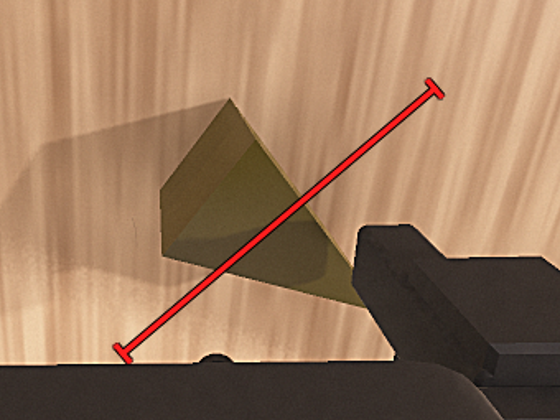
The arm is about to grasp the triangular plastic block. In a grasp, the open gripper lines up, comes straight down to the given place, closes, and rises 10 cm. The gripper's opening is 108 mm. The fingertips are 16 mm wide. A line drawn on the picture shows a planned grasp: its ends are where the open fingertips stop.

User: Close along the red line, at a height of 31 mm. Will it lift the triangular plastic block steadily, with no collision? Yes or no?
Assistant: Yes
